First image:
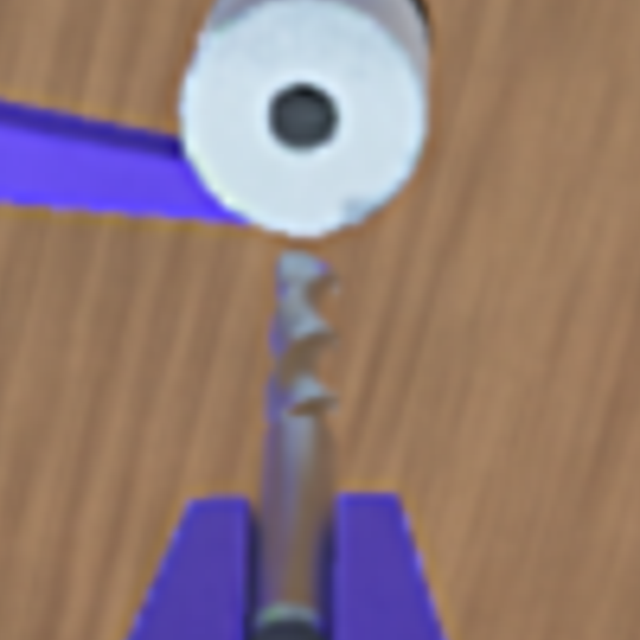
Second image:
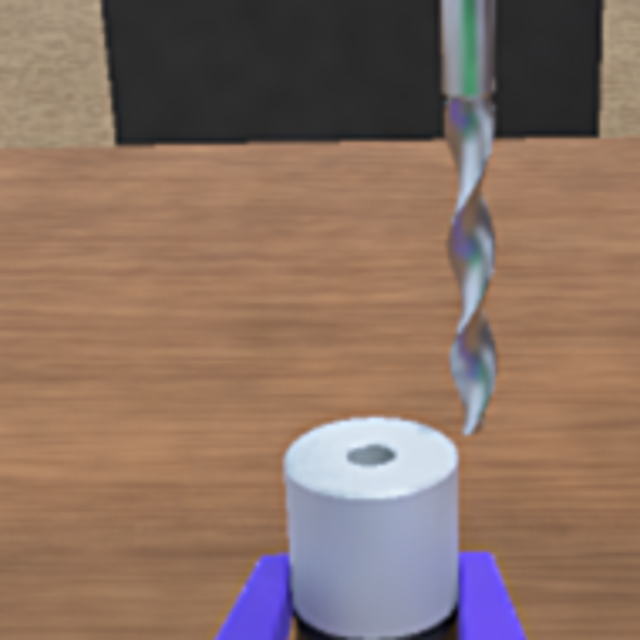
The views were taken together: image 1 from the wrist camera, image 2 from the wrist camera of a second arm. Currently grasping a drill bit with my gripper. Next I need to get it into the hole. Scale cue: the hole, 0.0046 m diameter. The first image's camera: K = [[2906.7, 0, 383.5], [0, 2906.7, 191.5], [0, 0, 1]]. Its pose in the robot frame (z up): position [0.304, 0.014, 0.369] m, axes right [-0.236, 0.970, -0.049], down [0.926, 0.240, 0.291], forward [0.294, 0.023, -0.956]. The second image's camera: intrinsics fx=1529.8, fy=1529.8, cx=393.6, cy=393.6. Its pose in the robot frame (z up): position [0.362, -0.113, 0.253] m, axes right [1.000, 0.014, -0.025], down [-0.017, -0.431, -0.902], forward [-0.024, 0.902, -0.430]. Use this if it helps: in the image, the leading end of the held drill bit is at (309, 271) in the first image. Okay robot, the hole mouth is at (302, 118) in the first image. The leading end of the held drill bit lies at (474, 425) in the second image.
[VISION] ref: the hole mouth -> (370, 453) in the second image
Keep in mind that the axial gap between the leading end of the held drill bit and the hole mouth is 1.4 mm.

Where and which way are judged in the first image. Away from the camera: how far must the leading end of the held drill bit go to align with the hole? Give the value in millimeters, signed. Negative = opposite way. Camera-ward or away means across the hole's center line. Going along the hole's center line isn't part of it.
-9.8
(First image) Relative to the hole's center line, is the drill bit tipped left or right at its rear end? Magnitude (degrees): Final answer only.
2° right
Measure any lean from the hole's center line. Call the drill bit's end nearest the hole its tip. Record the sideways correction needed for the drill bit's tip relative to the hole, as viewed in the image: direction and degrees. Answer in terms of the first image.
Right, 2°
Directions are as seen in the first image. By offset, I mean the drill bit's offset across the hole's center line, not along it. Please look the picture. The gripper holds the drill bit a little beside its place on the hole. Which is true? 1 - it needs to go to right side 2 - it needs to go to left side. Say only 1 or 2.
2
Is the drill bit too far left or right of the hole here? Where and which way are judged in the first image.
right
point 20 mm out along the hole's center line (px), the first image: (283, 210)
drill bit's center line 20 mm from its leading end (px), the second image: (470, 219)
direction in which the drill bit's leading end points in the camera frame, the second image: [0.04, 0.92, 0.38]
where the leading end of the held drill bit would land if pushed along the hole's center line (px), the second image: (474, 438)
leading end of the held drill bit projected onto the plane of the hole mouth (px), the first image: (310, 264)
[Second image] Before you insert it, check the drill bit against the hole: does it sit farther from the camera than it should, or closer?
Farther
